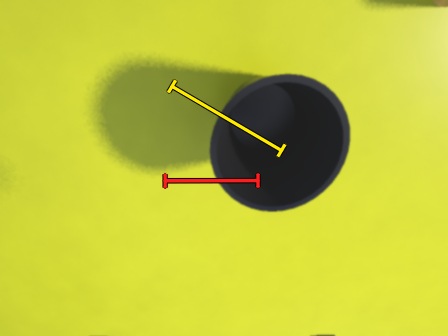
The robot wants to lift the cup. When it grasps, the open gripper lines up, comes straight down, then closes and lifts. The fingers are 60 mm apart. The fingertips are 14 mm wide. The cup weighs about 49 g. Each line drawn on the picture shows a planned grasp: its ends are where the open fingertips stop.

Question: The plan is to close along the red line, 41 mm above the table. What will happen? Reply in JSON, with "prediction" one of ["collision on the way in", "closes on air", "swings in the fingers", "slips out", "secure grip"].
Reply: {"prediction": "collision on the way in"}
